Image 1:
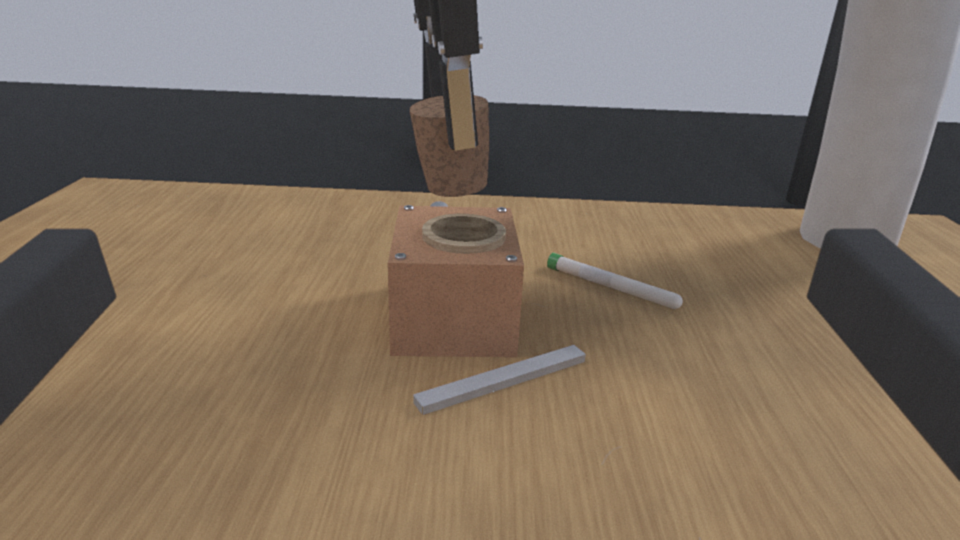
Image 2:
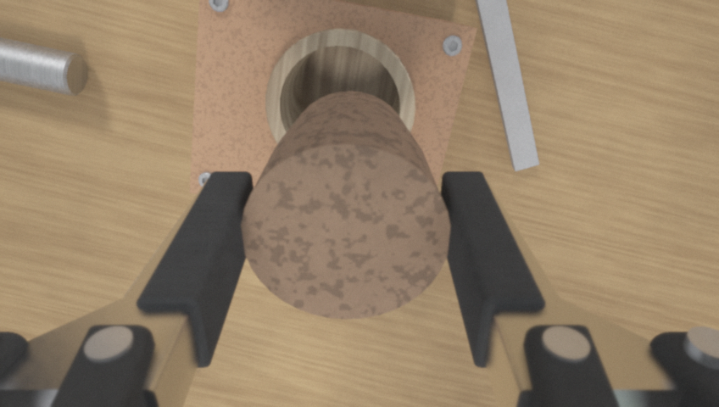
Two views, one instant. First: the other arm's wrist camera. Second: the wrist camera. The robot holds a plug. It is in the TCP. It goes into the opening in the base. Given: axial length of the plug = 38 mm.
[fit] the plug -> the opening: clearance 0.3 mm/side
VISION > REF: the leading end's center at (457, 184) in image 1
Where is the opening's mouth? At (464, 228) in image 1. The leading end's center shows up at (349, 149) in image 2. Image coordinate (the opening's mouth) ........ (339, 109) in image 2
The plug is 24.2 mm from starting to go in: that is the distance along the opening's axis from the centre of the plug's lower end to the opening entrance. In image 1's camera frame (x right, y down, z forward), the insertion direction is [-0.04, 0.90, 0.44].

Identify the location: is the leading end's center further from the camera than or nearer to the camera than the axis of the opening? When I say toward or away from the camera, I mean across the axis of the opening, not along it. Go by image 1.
Nearer
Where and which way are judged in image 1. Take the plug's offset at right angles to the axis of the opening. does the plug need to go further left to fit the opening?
no
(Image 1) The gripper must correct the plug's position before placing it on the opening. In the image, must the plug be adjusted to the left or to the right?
To the right
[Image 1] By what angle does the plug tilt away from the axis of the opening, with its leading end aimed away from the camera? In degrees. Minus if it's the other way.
4
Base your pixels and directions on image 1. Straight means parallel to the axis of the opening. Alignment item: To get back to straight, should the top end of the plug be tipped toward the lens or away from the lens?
The top end should be tipped 4° away from the lens.
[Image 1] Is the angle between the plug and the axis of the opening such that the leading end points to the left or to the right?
Right
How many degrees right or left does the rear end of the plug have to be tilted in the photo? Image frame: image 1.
7° right.
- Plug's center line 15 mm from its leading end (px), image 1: (454, 154)
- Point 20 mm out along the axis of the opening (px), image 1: (465, 190)
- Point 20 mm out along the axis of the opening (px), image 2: (332, 125)
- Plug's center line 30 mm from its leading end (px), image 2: (347, 215)
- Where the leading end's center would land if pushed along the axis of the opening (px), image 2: (355, 125)
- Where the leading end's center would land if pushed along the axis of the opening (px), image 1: (456, 232)
